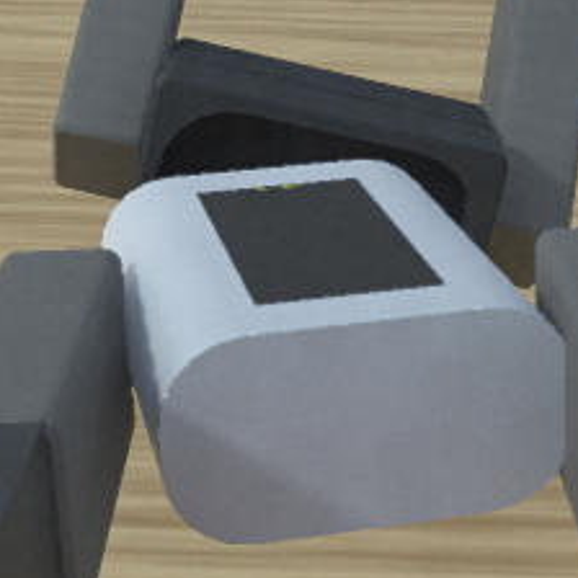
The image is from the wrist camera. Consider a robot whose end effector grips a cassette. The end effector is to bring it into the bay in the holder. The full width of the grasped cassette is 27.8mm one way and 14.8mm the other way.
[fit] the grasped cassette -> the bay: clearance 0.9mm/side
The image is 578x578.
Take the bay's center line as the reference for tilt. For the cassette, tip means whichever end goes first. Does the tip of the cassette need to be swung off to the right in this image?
Yes.

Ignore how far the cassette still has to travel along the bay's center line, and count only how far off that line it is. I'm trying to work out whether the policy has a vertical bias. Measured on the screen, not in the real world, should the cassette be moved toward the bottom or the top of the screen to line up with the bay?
Bottom

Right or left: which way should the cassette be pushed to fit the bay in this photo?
It should be pushed to the right.

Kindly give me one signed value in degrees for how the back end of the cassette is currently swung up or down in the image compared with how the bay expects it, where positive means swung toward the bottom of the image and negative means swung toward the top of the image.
+2°

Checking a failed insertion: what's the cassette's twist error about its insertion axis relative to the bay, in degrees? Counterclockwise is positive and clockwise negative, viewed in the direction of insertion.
15°

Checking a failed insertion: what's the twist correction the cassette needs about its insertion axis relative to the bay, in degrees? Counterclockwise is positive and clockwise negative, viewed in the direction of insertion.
-15°
